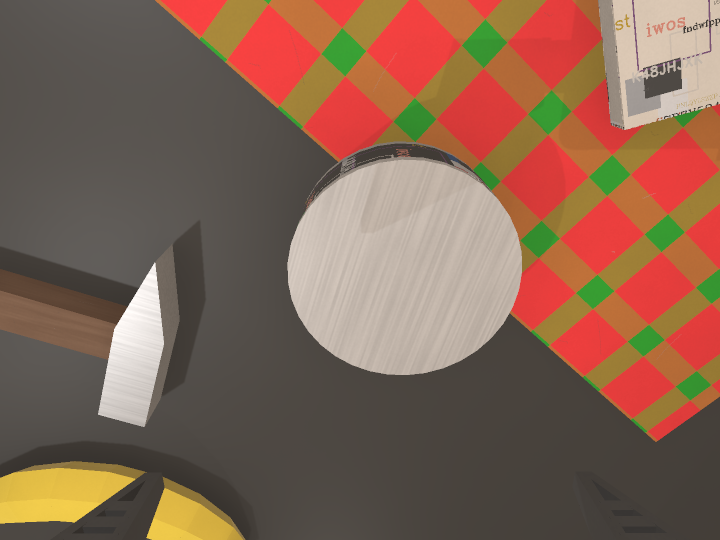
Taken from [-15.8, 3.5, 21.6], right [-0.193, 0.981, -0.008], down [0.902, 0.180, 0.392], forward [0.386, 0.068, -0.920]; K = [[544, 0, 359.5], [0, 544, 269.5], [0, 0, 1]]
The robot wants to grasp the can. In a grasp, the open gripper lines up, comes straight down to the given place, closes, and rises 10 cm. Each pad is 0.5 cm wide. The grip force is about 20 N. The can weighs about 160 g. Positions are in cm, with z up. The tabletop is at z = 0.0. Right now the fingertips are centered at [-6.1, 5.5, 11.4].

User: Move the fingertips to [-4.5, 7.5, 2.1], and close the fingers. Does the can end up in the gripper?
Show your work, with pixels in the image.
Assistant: Open fingertips: [286, 349] and [527, 348]
Their height above the table: 2.1 cm
Way in: clear.
The fingers overlap it by 1.4 cm from their tips.
They meet a corner or a slope.
That's too steep for friction to hold.
Answer: No.

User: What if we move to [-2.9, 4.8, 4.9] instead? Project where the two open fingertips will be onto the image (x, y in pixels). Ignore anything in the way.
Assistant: [199, 412] and [464, 411]

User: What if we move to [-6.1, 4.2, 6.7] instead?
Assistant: [174, 364] and [484, 363]

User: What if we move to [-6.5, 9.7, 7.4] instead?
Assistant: [343, 394] and [662, 393]

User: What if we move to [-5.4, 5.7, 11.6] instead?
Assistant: [167, 510] and [574, 509]

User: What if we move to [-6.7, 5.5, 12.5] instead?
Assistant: [147, 496] and [601, 495]

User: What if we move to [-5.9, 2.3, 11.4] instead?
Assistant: [30, 464] and [444, 463]

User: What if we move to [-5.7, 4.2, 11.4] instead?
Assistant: [110, 485] and [518, 484]
